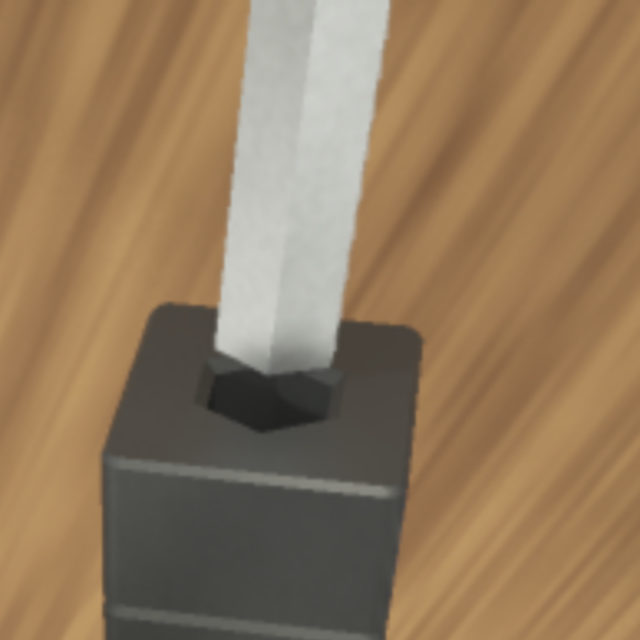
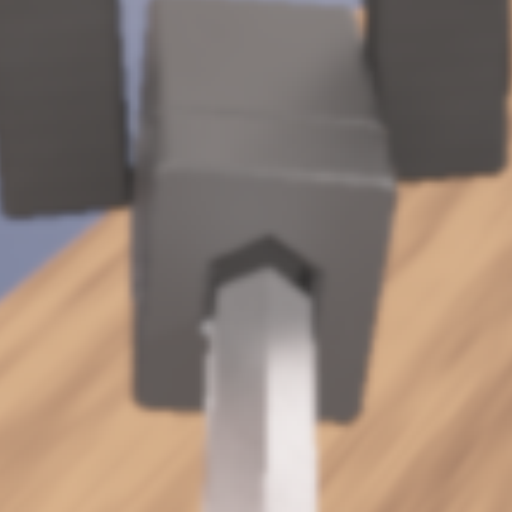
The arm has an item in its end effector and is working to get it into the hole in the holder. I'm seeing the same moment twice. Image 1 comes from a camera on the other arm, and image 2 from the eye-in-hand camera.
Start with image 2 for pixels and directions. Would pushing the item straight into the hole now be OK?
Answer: Not yet. Swing the item's tail end 3 deg right, pivoting on its tip. Then slide it straight in.
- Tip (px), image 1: (276,348)
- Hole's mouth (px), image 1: (270,387)
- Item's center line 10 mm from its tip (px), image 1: (299,173)
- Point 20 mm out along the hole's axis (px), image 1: (297,19)
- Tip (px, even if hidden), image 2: (260,316)
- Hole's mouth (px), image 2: (261,300)
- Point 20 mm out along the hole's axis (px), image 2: (275,436)
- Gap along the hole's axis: 3 mm
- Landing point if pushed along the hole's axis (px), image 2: (258,301)
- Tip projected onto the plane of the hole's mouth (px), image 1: (273,387)
